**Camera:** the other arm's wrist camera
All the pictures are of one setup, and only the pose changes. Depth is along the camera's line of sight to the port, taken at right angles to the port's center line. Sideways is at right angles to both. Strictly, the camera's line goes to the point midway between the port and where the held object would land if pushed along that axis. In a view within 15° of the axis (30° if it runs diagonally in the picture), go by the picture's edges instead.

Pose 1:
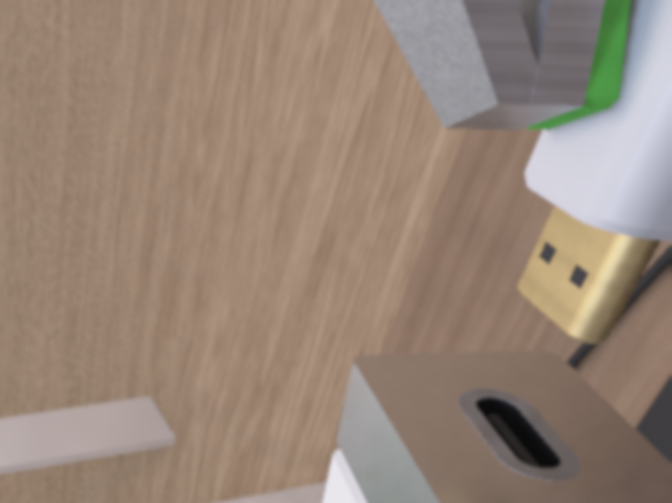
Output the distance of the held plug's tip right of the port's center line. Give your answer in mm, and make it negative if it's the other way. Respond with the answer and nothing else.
0.0

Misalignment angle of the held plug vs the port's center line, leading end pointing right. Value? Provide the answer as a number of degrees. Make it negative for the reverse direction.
-5.7

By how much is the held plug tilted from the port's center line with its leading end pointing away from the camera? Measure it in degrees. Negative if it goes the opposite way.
-4.6

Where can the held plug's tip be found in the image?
x=558, y=314

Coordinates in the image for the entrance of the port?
x=516, y=431

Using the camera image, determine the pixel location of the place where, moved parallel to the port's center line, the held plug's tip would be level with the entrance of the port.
x=515, y=430

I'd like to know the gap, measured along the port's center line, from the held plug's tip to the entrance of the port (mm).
9.1

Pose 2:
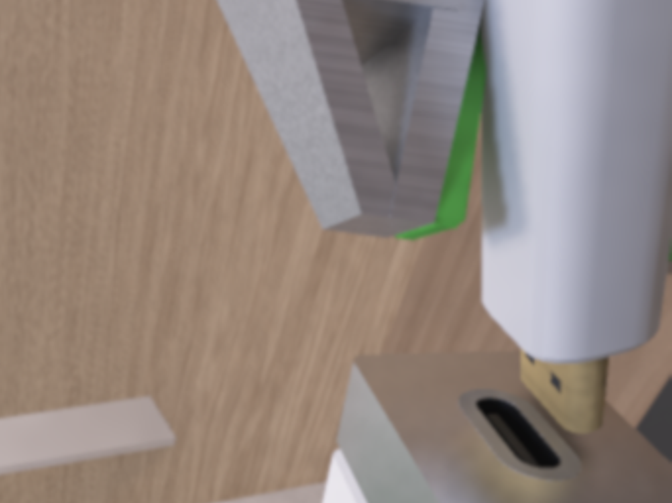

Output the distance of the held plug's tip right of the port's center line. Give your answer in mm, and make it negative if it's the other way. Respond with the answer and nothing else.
+1.8

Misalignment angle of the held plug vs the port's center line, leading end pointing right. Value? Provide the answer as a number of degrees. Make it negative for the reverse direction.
+12.5

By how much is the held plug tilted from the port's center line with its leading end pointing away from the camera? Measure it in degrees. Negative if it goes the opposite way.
+10.0

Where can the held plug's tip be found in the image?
x=559, y=401

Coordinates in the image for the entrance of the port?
x=516, y=431

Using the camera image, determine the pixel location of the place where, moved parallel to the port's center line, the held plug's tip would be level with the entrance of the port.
x=554, y=412

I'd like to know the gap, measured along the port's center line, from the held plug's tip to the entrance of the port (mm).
1.0

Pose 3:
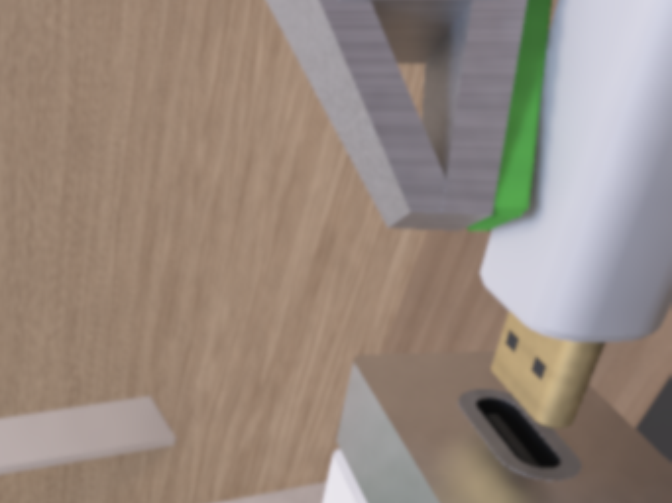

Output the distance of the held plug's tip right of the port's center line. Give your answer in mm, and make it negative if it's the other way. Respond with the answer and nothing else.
0.0

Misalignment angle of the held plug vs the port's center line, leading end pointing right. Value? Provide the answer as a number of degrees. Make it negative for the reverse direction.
+0.4

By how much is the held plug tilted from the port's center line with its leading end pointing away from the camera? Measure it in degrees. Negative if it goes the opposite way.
0.0

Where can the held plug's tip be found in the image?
x=529, y=396

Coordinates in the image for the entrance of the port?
x=516, y=431

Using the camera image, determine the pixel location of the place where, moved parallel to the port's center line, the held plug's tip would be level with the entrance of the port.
x=516, y=431

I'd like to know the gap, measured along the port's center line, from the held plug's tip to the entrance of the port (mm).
3.0

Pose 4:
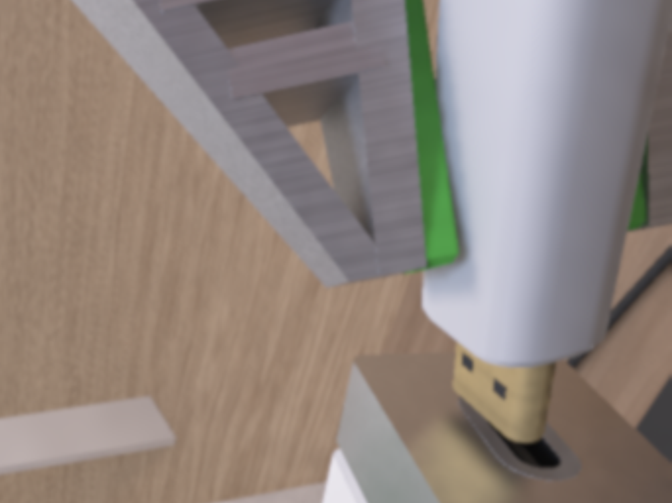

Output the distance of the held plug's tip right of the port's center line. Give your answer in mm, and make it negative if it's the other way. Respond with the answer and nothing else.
-1.6

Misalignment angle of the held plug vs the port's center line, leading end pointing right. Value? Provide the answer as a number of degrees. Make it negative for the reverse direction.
+8.4

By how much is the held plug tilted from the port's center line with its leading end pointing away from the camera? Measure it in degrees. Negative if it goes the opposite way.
+6.2

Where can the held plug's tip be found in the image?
x=496, y=410

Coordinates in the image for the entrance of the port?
x=516, y=431

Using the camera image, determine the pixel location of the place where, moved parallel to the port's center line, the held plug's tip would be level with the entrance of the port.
x=489, y=428

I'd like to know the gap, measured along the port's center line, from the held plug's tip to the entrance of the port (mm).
1.5

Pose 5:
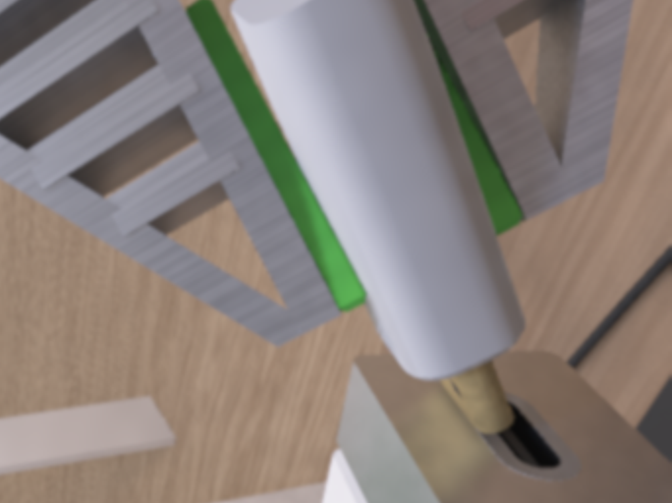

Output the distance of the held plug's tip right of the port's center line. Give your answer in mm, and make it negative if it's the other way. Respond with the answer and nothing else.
-3.0

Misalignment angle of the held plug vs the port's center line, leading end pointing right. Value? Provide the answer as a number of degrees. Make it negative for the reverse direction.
+25.9

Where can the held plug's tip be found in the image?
x=476, y=400

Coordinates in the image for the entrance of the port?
x=516, y=431

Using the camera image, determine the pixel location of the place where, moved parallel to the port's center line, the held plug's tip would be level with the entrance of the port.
x=474, y=408

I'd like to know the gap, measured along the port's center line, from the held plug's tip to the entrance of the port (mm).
0.7

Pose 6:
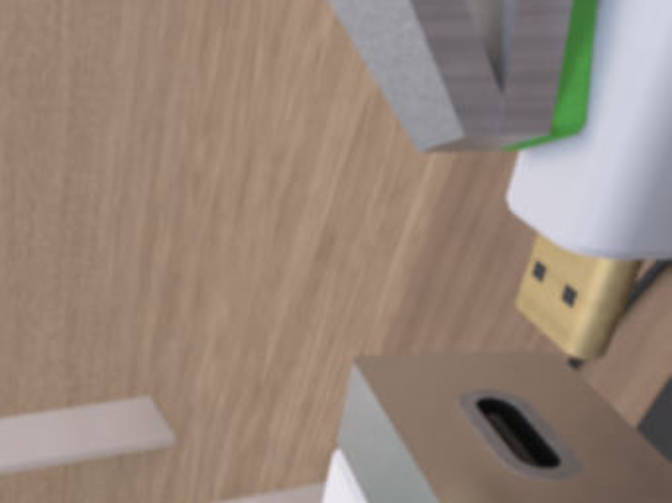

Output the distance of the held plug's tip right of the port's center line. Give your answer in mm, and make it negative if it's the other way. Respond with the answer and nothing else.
+0.2

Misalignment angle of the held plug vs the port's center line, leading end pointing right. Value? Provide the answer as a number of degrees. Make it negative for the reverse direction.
+0.2

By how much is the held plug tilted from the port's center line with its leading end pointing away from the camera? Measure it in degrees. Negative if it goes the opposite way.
-0.4

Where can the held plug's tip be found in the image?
x=556, y=330

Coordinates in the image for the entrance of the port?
x=516, y=431

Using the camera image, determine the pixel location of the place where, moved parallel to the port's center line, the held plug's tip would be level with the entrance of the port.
x=519, y=432

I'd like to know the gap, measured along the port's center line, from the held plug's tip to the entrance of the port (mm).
8.1

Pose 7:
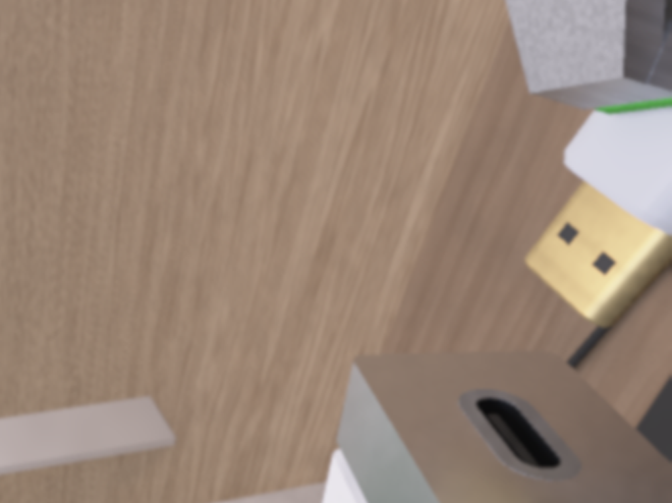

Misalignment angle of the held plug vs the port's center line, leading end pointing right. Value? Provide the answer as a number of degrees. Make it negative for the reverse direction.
-18.5

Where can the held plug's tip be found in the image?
x=565, y=292

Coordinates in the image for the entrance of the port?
x=516, y=431

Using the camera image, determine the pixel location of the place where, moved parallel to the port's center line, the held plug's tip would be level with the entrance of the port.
x=526, y=399

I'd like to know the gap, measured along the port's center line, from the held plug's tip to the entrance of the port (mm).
8.7

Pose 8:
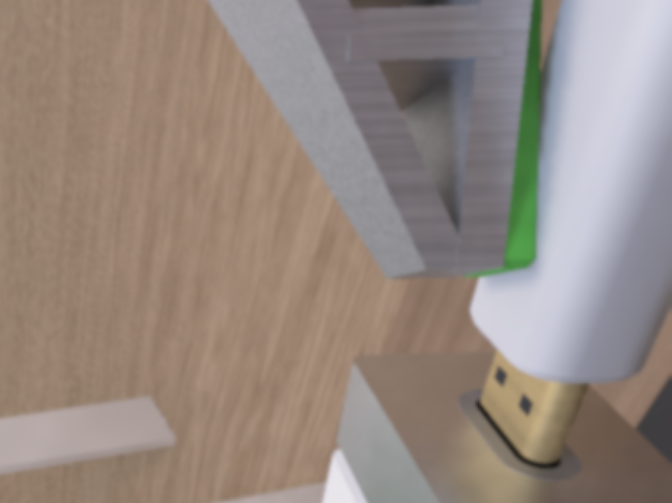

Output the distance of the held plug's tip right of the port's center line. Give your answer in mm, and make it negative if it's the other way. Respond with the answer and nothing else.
0.0

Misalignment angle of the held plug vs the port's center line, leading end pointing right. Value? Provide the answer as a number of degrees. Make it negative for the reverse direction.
0.0

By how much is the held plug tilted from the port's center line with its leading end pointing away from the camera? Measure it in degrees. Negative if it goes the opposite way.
0.0

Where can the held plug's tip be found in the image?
x=516, y=429

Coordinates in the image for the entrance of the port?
x=516, y=431

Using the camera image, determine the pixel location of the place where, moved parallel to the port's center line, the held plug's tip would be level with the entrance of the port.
x=516, y=431

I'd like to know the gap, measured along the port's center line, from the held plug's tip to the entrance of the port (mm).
0.1
